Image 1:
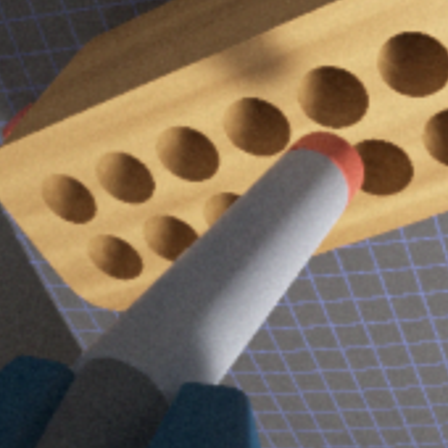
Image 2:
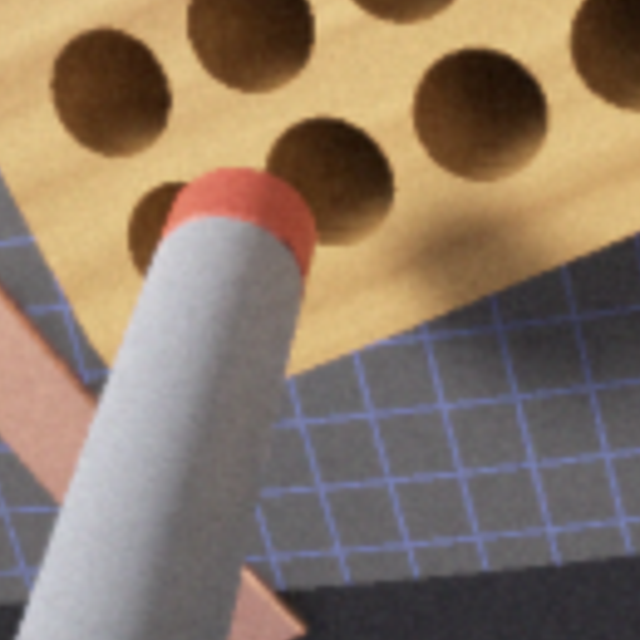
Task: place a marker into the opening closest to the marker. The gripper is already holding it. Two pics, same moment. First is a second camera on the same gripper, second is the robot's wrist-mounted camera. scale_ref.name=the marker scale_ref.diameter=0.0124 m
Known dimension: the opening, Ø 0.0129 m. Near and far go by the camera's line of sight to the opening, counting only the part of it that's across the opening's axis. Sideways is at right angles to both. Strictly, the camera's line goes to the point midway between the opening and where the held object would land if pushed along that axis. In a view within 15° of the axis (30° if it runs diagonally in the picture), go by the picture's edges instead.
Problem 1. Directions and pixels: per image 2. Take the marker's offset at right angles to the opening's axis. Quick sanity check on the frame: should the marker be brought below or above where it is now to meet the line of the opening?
Below

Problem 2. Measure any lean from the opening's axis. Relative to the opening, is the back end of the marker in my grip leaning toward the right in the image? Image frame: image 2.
Yes

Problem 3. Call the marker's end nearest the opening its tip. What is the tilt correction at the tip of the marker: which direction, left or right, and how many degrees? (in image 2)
Right, 6.6°

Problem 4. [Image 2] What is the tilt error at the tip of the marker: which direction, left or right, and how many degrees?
Left, 6.6°

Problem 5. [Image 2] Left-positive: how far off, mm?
2.4 mm

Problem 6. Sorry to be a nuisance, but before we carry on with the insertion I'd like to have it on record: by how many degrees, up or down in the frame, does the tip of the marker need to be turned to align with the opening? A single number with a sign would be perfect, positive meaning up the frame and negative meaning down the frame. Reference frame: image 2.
-13.4°
